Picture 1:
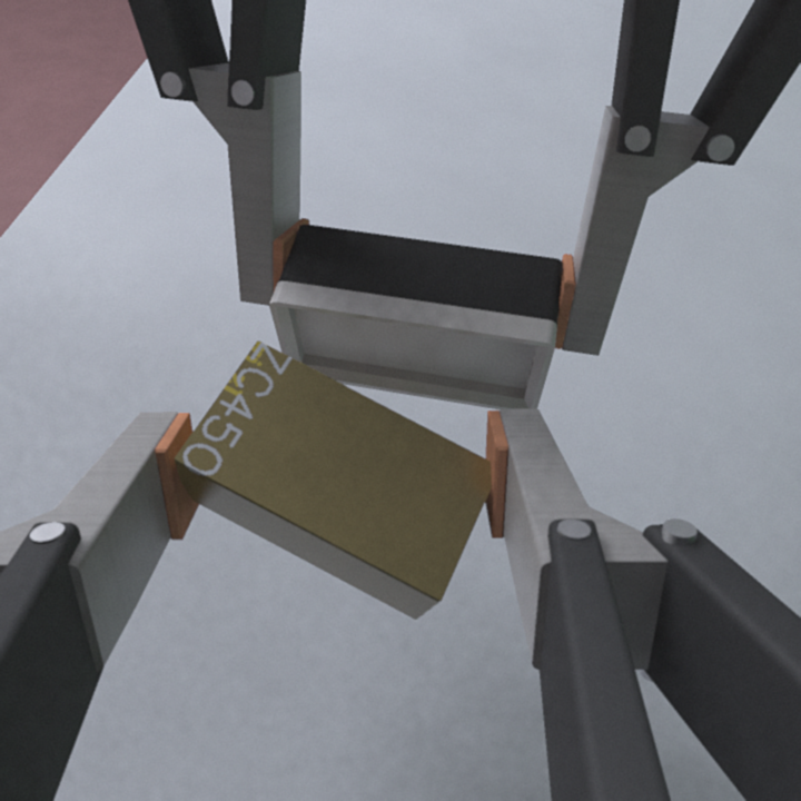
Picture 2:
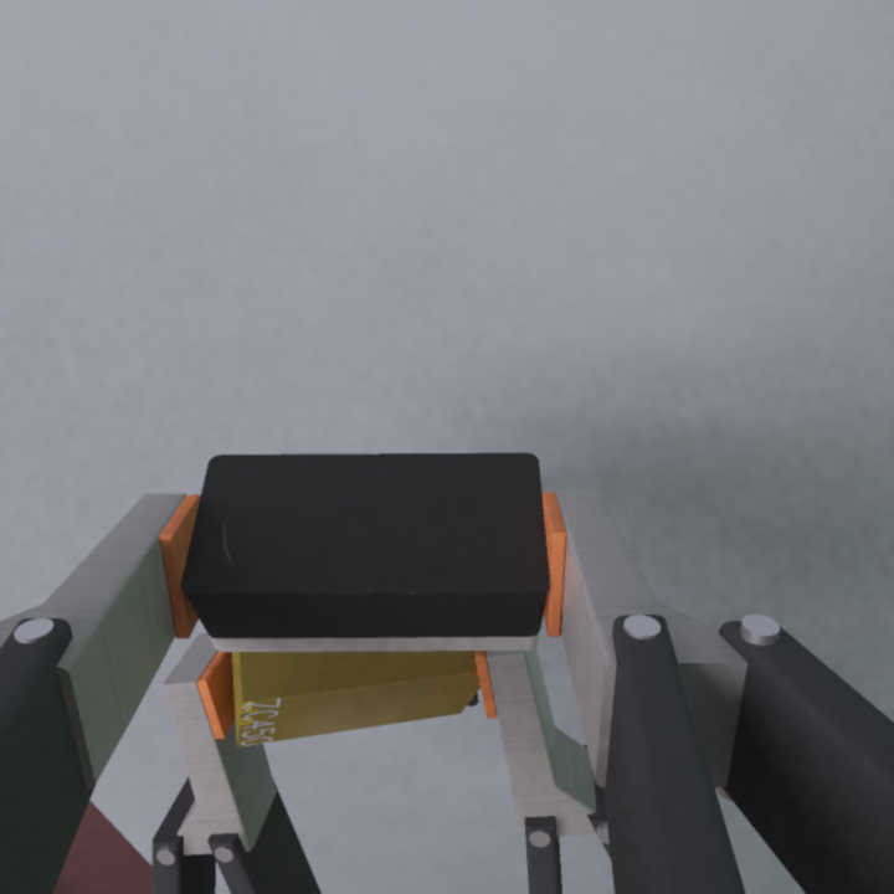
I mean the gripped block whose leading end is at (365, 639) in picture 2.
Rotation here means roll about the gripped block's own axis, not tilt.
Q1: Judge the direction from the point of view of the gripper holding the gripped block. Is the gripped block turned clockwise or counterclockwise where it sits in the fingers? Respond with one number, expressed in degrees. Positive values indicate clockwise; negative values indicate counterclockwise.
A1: 12
